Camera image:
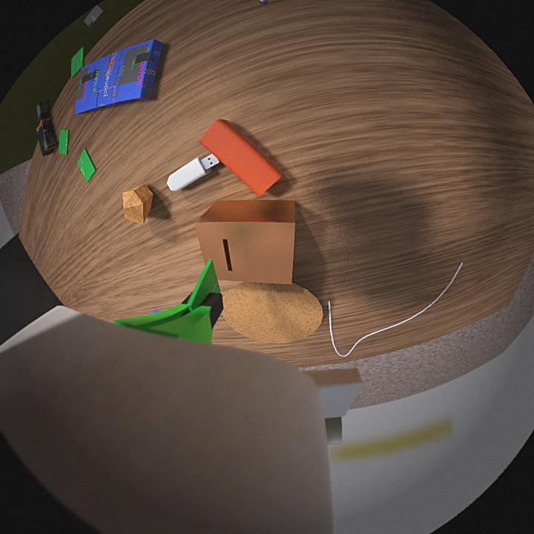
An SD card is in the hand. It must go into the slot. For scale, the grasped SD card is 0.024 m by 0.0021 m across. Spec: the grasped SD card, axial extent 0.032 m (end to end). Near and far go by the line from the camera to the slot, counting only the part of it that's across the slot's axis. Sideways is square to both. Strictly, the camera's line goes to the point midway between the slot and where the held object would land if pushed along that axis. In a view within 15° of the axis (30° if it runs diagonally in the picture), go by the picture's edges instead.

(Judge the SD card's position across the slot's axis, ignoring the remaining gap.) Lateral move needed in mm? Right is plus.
1.4 mm
